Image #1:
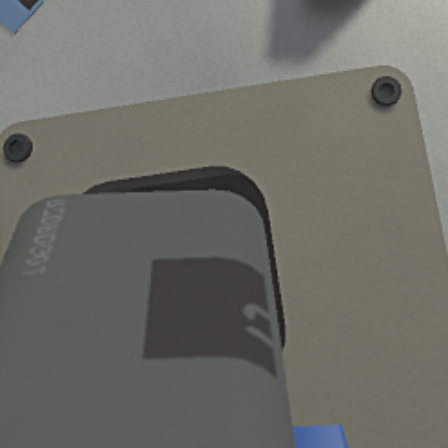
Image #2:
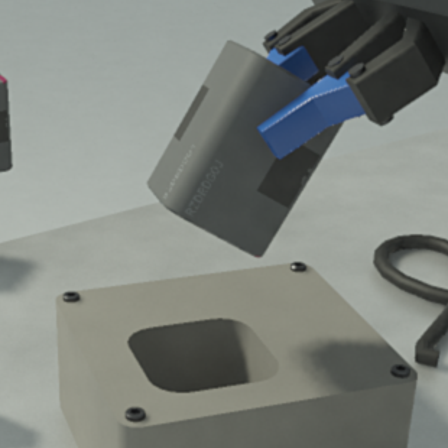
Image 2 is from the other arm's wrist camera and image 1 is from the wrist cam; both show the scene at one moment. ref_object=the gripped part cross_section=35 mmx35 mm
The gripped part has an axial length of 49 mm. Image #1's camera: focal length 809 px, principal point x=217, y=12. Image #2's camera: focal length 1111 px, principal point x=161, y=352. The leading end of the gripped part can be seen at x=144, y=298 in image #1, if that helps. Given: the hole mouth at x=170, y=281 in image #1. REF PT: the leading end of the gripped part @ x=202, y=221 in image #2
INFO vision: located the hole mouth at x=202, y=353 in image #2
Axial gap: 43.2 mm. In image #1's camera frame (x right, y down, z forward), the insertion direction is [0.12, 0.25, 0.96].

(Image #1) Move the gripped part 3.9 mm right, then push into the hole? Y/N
No. That move goes the wrong way. Swing the gripped part's tail end 7° left and 31° up in the image, pivoting on its leading end. Roll it 8° counterclockwise, as seen from its tail end. Shift the gripped part 3.9 mm left. Then push it straight in.

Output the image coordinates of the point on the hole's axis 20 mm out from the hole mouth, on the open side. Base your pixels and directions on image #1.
x=150, y=289

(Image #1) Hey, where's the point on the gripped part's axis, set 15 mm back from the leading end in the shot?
x=136, y=372

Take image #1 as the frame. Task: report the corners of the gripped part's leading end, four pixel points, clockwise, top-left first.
x=16, y=198, x=259, y=190, x=261, y=390, x=38, y=398

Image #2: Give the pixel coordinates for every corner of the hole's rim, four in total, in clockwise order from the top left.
x=119, y=331, x=240, y=314, x=290, y=376, x=158, y=397

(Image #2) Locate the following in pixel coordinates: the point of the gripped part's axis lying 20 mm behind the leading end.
x=237, y=162

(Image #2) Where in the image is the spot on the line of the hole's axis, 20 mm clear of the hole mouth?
x=204, y=296

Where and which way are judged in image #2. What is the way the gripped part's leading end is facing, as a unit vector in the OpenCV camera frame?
[-0.50, 0.83, 0.23]

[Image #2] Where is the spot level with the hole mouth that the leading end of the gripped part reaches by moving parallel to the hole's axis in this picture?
x=198, y=347

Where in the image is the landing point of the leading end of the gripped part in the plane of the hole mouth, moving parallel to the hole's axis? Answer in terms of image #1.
x=190, y=279

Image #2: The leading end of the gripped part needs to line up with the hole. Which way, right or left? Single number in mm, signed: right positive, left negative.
1.3
